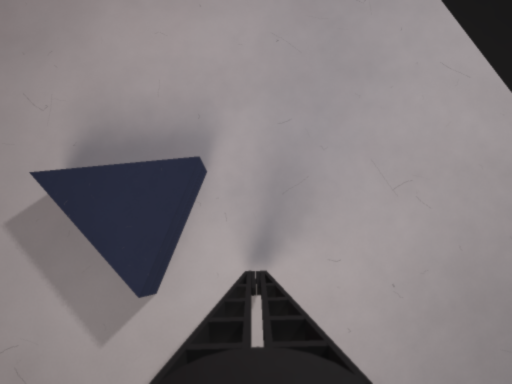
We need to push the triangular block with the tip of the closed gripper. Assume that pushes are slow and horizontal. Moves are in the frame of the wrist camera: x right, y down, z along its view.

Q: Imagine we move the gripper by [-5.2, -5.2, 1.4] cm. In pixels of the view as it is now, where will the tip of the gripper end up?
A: [169, 181]

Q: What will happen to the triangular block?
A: It slides, and turns counterclockwise by about 20° (seen from above).
